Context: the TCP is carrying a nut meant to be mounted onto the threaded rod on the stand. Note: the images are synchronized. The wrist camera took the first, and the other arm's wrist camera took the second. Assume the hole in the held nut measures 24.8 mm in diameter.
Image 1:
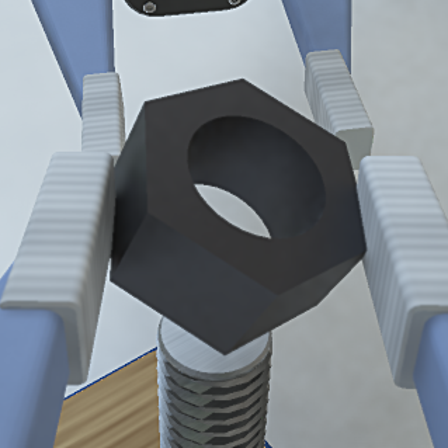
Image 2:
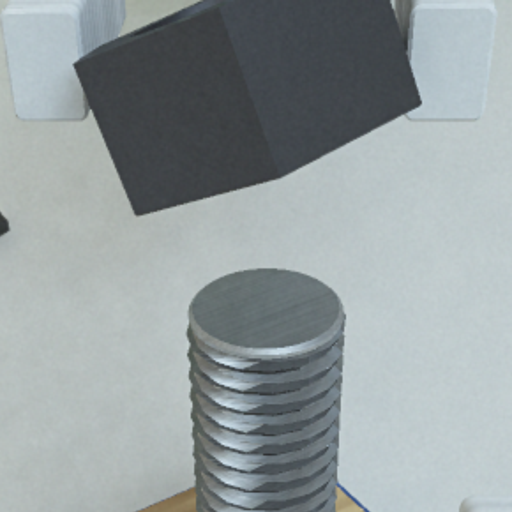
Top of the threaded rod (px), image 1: [215, 328]
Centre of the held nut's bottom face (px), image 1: [212, 239]
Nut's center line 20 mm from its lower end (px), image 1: [257, 174]
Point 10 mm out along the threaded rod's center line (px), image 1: [215, 292]
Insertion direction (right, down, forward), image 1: [-0.02, 0.86, 0.51]
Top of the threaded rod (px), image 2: [265, 306]
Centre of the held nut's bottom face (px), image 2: [272, 148]
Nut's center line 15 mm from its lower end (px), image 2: [233, 40]
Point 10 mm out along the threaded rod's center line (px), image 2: [265, 247]
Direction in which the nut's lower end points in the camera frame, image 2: [0.37, 0.86, 0.35]
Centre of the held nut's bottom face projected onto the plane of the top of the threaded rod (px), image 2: [271, 301]
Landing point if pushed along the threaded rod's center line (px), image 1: [210, 333]
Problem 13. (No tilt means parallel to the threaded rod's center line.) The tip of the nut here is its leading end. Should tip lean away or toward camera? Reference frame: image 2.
away
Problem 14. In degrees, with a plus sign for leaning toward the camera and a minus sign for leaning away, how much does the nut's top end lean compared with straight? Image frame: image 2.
-15°
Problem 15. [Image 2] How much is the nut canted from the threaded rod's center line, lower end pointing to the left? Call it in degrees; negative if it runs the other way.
-20
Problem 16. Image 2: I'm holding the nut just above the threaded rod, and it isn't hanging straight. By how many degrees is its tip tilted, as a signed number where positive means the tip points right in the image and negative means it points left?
20°
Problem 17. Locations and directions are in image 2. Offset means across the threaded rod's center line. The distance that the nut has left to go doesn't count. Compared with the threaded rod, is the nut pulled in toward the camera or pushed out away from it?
Pushed out
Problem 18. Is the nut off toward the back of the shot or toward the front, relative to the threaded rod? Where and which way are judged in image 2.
Toward the back
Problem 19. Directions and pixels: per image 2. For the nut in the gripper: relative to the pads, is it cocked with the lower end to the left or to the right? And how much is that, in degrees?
Right, 21 deg
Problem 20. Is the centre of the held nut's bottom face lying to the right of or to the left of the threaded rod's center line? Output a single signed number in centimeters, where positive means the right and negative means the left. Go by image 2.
0.09
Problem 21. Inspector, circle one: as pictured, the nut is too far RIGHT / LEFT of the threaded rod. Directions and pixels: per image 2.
Right
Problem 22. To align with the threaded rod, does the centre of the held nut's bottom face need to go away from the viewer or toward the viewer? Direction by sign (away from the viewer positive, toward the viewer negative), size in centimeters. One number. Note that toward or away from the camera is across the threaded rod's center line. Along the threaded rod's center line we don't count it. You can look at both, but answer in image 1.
0.14
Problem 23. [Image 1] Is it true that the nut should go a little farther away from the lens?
Yes
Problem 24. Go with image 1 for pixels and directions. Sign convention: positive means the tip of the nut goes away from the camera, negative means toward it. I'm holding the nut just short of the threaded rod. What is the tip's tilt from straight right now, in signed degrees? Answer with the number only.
14
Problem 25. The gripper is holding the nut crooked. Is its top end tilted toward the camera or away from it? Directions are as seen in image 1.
toward
